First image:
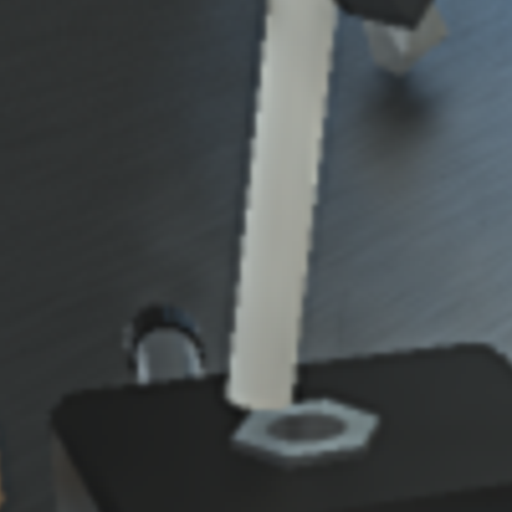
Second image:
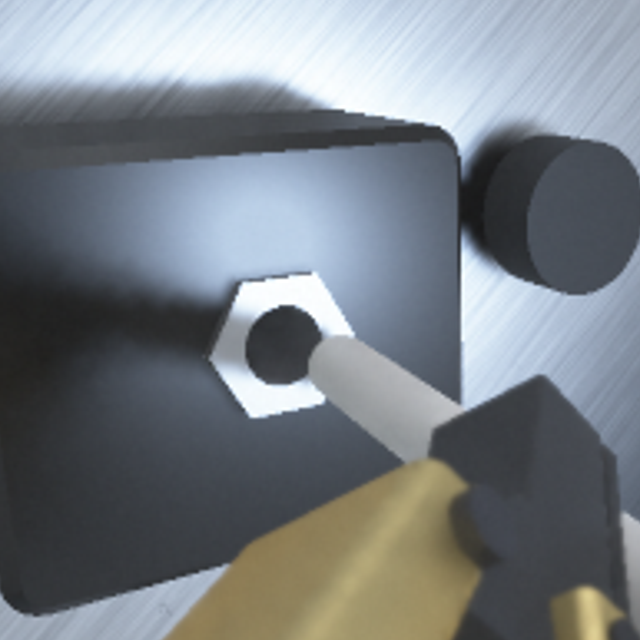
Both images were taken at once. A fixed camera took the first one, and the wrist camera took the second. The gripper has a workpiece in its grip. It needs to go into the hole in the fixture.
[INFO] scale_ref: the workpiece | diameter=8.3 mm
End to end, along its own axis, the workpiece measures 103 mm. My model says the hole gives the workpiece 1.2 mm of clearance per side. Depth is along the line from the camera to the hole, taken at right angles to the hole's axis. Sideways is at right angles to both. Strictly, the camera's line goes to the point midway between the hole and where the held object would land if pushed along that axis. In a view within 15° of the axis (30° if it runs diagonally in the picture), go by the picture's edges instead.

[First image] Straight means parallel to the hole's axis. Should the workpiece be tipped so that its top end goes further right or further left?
left
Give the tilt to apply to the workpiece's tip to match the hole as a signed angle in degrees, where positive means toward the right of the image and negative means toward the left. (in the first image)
+9°
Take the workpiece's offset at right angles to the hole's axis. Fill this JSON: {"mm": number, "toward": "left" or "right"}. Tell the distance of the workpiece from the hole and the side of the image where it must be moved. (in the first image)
{"mm": 5.9, "toward": "right"}
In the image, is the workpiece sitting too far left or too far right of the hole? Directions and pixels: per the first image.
Left
